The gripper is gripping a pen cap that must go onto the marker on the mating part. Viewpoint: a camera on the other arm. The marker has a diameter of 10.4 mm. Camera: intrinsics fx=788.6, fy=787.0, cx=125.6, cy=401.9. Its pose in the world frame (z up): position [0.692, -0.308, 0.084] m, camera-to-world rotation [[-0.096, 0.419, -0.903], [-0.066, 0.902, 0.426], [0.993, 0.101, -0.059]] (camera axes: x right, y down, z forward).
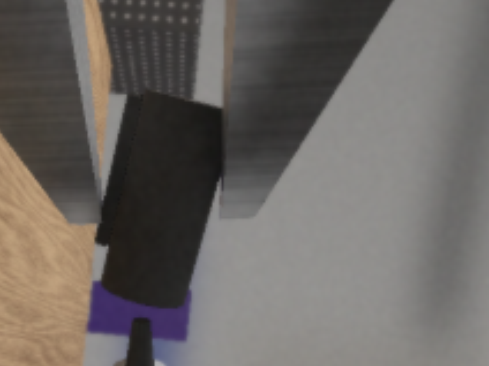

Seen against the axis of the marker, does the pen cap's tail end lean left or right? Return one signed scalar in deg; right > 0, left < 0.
+12
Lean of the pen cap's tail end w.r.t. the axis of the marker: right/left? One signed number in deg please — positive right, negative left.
+12
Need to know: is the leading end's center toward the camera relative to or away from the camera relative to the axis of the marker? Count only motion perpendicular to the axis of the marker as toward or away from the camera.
away
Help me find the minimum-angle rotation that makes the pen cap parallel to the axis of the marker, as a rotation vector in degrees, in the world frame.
[12, 0, 3]
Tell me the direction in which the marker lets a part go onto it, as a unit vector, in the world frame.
[0.00, 1.00, 0.04]
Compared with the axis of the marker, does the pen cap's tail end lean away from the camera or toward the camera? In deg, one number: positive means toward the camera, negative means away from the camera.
-2
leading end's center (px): (142, 293)
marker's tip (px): (141, 320)
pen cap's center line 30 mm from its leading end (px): (188, 112)
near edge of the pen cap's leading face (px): (142, 305)
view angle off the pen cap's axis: 75 degrees
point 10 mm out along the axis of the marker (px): (143, 262)
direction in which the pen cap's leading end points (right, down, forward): [-0.23, 0.89, 0.38]
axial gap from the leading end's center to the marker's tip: 3.6 mm
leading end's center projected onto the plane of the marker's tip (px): (141, 313)
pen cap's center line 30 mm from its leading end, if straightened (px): (149, 107)
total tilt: 12 degrees
